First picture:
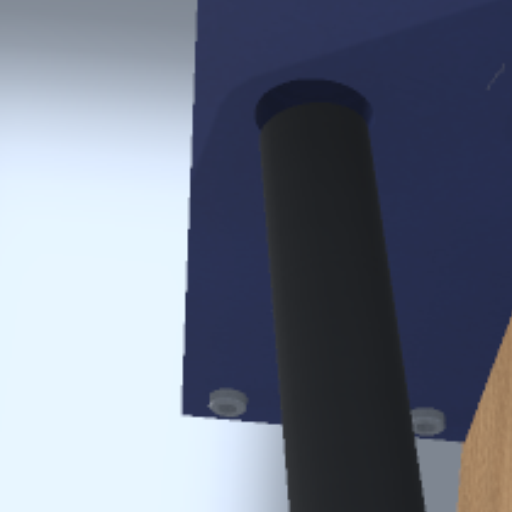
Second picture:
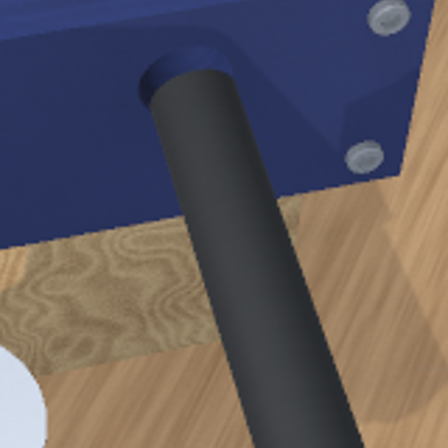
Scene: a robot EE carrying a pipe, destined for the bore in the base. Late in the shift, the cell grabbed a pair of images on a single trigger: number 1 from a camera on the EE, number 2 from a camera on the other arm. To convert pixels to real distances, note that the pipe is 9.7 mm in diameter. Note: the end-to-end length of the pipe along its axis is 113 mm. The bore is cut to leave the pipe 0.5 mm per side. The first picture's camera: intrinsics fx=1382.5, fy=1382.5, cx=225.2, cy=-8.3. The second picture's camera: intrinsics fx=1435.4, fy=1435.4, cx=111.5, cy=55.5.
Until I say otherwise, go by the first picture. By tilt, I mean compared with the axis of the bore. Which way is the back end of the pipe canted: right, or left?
It's canted right.
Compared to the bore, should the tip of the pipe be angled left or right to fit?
Right.
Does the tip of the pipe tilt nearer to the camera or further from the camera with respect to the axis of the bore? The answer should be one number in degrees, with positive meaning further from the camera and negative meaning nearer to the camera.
0
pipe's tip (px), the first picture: (314, 137)
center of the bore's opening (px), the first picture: (314, 117)
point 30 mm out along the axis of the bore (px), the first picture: (299, 433)
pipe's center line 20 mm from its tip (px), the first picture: (337, 341)
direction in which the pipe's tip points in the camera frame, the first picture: [-0.05, -0.72, 0.69]
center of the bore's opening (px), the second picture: (185, 81)
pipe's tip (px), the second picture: (193, 97)
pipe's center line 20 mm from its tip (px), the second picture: (245, 254)
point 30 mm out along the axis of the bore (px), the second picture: (266, 301)
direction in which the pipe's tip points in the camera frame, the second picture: [-0.23, -0.77, 0.60]
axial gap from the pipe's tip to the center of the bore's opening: 2.4 mm
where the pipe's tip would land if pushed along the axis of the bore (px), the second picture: (187, 82)
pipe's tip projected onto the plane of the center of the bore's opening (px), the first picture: (315, 115)
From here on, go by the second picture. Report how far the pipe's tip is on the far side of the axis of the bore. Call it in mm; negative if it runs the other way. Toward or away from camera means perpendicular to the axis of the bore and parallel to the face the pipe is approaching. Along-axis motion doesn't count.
0.1
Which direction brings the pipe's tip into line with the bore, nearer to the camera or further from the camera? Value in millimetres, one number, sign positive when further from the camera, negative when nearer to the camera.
-0.1
